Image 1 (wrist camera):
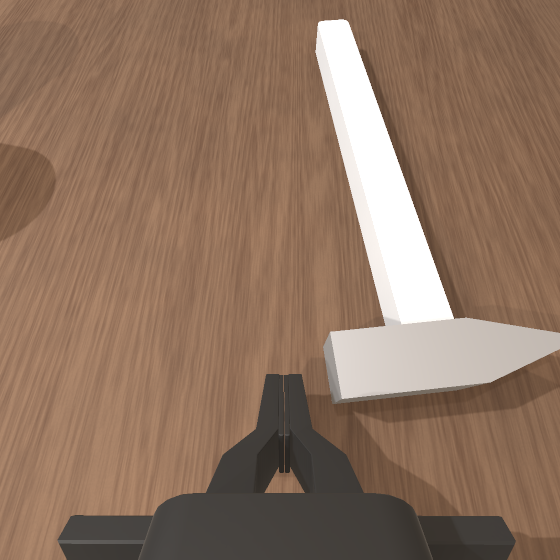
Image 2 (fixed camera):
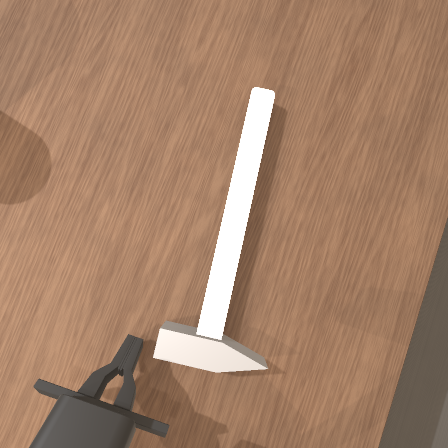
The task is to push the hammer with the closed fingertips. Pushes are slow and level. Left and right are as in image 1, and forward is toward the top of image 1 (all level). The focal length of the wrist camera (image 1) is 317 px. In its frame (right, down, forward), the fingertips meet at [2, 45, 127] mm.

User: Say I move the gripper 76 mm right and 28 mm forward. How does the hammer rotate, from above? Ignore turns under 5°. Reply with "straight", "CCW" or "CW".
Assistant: CCW
